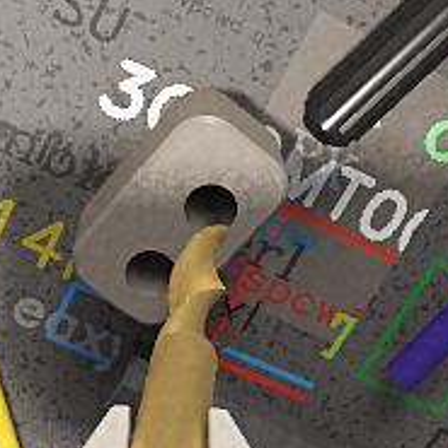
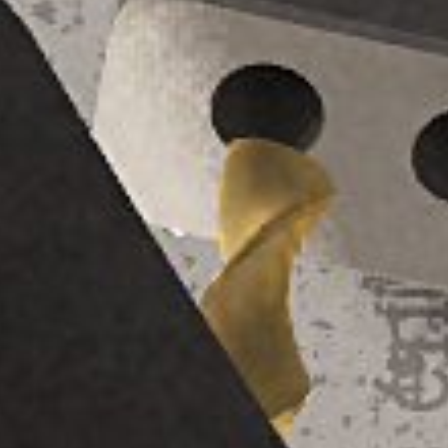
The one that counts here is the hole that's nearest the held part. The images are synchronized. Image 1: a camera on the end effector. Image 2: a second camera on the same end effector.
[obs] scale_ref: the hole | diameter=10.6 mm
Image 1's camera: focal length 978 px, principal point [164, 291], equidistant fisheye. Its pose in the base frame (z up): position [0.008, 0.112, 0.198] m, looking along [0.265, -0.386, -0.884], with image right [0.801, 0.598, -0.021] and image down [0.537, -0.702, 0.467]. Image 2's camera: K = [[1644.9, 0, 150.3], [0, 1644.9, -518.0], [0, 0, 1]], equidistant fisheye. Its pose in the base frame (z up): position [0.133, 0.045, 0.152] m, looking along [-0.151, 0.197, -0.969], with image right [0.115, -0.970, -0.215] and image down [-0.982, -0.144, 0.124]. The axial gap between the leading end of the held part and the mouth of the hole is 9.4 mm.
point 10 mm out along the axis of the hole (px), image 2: [248, 169]
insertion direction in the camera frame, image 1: [0.02, -0.47, 0.88]
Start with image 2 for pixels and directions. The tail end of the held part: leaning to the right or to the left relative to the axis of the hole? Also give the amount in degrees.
right, 3.5°
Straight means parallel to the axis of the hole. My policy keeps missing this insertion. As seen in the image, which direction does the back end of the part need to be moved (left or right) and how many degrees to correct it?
Left, 3.5 degrees
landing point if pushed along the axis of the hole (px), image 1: [204, 220]
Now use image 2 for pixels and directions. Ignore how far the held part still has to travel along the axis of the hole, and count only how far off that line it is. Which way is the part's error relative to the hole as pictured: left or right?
Right
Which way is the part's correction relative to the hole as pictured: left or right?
Left
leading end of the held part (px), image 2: [281, 166]
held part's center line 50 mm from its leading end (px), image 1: [180, 384]
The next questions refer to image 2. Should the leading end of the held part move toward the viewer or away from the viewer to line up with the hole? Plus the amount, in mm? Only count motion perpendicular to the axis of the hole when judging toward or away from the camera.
away, 0.8 mm
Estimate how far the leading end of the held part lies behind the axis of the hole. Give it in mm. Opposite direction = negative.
-0.8
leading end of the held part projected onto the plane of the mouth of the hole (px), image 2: [297, 114]
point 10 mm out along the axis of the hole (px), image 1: [212, 229]
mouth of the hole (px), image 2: [266, 114]
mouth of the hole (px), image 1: [210, 208]
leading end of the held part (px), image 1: [205, 240]
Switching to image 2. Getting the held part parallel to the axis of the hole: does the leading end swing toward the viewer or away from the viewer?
away
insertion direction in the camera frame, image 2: [0.22, -0.12, 0.97]
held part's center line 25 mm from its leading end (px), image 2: [246, 357]
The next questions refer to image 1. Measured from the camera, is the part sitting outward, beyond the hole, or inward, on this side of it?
Outward
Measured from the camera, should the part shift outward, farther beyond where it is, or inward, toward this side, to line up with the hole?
Inward
